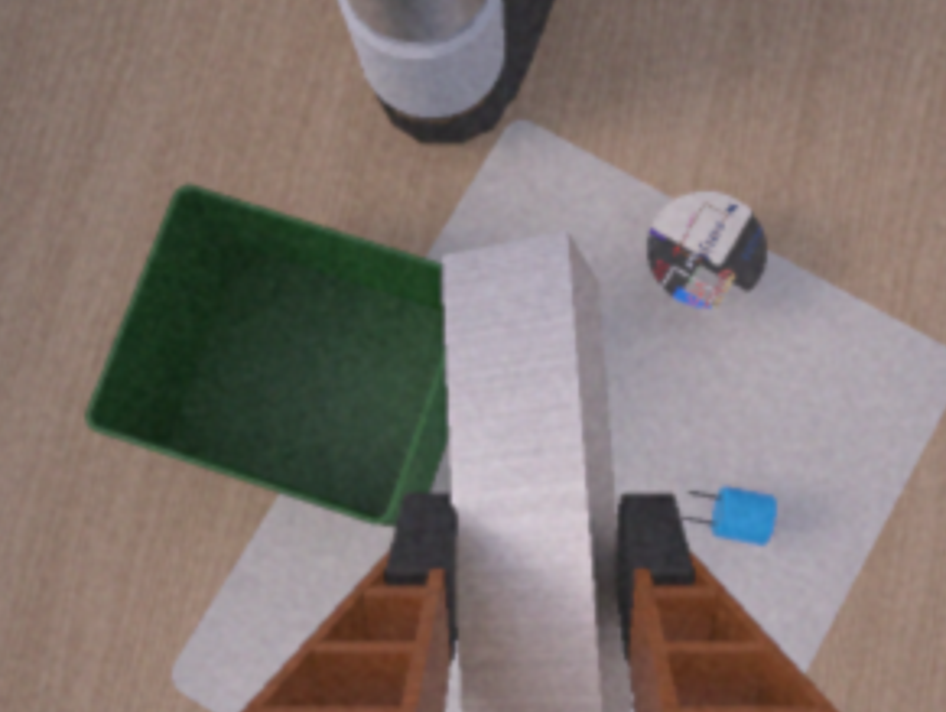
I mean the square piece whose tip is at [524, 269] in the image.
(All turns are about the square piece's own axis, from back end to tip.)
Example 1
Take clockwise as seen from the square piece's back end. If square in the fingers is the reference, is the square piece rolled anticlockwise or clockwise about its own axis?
anticlockwise
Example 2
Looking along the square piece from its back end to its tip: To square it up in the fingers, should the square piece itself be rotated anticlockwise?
no
